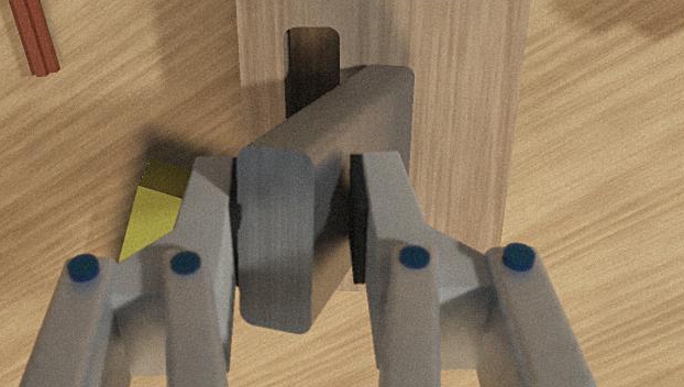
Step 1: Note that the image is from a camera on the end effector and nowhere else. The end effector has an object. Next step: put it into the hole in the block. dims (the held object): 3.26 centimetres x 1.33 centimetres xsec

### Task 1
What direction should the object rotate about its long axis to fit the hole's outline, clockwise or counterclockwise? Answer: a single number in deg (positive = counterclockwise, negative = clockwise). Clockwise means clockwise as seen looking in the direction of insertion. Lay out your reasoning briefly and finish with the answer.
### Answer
Across its tip, its midline runs from x=361, y=124 to x=411, y=129
Matched to the hole, that would run from x=361, y=124 to x=411, y=129
So it's rolled about 0°
Answer: 0
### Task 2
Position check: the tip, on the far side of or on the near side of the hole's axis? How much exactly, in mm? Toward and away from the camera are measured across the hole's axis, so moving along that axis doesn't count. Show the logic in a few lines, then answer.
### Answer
Tip at x=386, y=127, hole at x=312, y=88
Gap along the axis ≈ 6.7 mm
Pushed straight in, it lands at x=385, y=116
Its miss has a component of 30.4 px to the far side
Scale that way ≈ 3.45 px/mm
Offset = 30.4 / 3.45 = 8.8 mm
Answer: 8.8 mm to the far side
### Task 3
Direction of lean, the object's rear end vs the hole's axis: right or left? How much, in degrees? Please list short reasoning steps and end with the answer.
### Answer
Tip at x=386, y=127
50 mm back along its center line: x=329, y=186
If it were straight, that would be at x=400, y=230
The difference has a component of 69.9 px left
At about 4.99 px/mm, that's 69.9 / 4.99 = 14.0 mm
Its rear end leans asin(14.0 / 50) = 16° that way, so its tip points right
Answer: 16° left
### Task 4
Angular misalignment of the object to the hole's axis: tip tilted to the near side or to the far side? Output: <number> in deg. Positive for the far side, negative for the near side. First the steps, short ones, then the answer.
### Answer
Tip at x=386, y=127
50 mm back along its center line: x=329, y=186
If it were straight, that would be at x=400, y=230
The difference has a component of 38.4 px to the near side
At about 4.26 px/mm, that's 38.4 / 4.26 = 9.0 mm
Its rear end leans asin(9.0 / 50) = 10° that way, so its tip points to the far side
Answer: 10
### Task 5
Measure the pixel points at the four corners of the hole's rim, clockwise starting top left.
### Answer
x=282, y=27, x=339, y=26, x=339, y=146, x=286, y=145
